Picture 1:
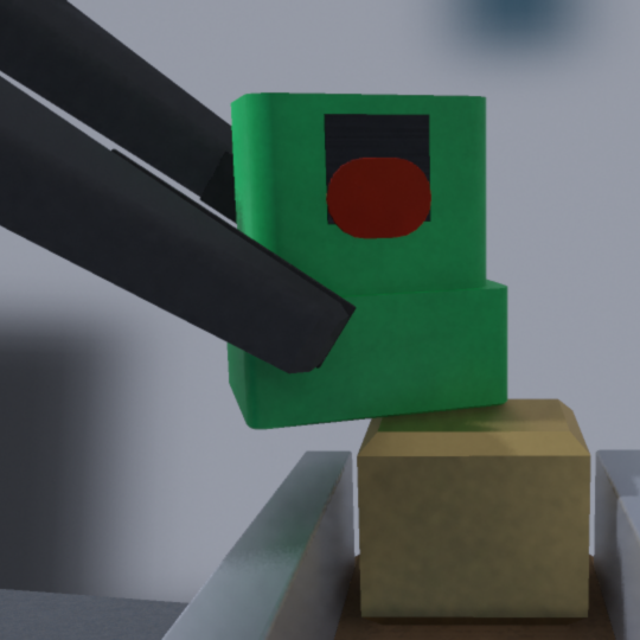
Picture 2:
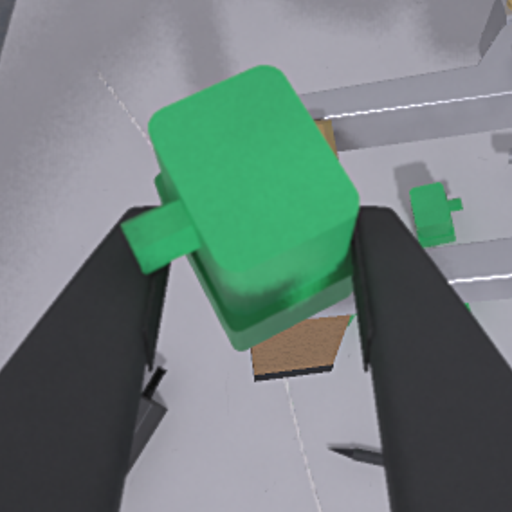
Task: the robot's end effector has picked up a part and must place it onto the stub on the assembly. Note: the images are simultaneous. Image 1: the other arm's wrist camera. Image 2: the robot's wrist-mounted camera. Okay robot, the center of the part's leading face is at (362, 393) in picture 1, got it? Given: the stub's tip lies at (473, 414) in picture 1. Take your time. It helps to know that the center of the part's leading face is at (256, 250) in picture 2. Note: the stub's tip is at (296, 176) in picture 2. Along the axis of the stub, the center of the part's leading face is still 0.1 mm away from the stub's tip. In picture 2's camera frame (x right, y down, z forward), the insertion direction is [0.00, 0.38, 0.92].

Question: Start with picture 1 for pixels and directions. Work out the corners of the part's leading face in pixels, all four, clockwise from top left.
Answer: (227, 382), (448, 363), (512, 404), (248, 432)
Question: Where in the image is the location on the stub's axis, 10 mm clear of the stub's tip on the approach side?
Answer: (472, 327)
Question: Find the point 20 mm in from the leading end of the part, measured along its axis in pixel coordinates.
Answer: (358, 230)
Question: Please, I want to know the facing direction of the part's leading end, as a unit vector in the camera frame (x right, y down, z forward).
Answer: [0.01, 0.98, 0.18]
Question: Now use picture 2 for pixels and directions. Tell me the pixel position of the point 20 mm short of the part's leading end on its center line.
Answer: (254, 206)
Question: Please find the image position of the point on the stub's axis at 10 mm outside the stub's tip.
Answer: (297, 151)
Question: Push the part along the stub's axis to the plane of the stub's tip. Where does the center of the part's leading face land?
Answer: (256, 251)
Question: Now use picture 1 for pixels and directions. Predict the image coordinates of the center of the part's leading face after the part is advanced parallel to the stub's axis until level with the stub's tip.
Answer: (362, 394)
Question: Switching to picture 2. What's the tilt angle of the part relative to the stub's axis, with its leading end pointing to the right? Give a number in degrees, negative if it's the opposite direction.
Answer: 0
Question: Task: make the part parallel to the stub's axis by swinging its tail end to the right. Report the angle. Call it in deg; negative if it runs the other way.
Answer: 0
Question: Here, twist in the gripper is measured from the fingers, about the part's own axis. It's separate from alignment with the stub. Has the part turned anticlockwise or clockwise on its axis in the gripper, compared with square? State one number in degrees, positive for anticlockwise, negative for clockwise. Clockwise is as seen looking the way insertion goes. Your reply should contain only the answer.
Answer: 28
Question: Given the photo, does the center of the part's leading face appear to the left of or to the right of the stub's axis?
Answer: Left
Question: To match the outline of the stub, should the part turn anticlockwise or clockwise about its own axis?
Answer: Clockwise
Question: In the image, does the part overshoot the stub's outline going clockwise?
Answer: No.
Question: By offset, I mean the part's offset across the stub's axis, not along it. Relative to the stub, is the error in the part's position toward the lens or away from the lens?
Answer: Toward the lens
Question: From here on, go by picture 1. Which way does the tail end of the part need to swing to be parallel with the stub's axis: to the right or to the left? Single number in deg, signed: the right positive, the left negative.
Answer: 0
